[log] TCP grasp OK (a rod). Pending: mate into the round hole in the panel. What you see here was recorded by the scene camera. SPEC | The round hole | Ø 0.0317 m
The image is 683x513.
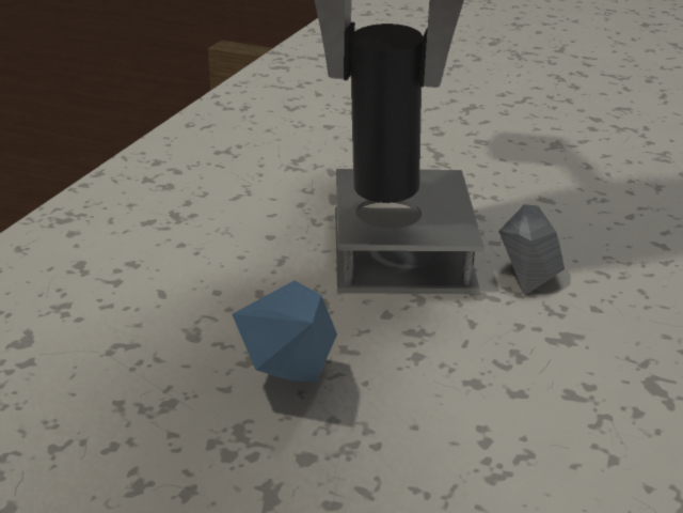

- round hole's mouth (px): [388, 212]
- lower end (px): [386, 185]
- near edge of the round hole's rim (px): [387, 228]
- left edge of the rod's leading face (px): [353, 185]
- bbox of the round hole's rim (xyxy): [355, 197, 421, 228]
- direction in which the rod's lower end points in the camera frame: [0.03, 0.82, 0.58]
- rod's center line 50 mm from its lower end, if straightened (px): [391, 84]
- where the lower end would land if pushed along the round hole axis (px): [385, 211]
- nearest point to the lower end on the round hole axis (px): [389, 185]
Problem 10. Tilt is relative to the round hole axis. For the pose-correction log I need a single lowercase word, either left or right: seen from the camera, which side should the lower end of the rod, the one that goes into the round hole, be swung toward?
left
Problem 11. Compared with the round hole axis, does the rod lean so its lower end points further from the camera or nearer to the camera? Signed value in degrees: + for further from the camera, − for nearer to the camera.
5
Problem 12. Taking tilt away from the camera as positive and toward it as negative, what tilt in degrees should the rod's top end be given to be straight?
+5°
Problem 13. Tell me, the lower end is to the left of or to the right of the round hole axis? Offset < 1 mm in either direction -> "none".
left
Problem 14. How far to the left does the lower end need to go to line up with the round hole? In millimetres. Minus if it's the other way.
-2
